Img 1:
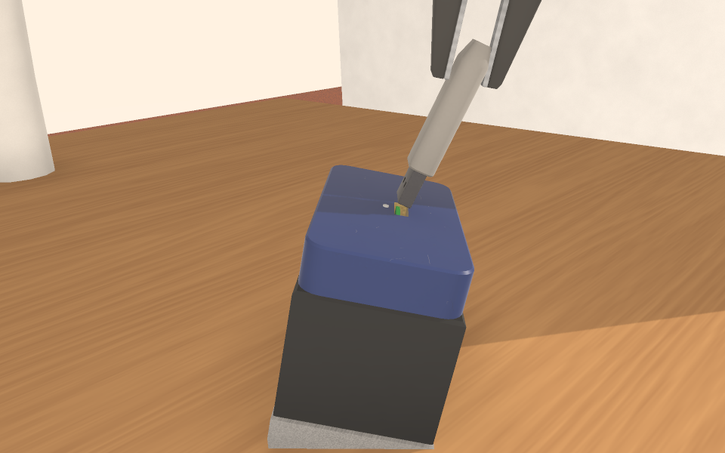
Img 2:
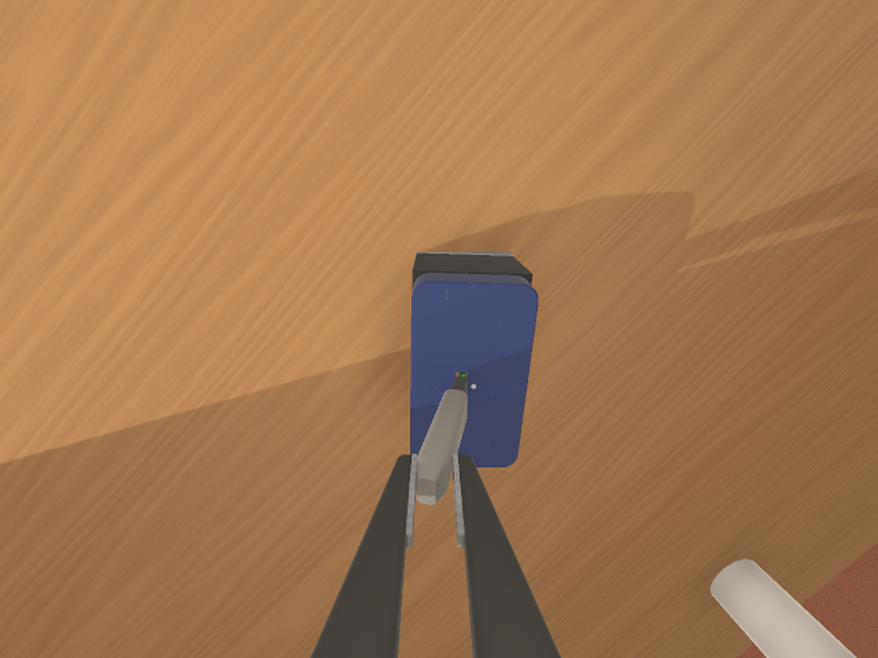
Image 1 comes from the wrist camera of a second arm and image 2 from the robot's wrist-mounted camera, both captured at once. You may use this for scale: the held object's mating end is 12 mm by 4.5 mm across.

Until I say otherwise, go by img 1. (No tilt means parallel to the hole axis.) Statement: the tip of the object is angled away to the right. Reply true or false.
false

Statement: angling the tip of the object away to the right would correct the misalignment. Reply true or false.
true

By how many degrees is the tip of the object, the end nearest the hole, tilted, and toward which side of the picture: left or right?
14° to the left
